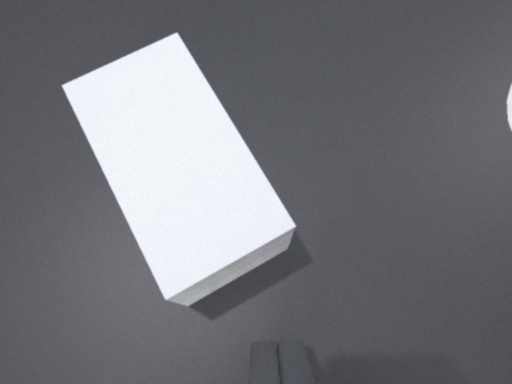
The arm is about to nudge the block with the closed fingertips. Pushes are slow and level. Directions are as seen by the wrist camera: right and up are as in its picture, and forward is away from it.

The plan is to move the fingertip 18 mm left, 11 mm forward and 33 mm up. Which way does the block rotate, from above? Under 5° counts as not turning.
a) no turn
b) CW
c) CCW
a

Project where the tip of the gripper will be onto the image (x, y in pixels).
[224, 259]
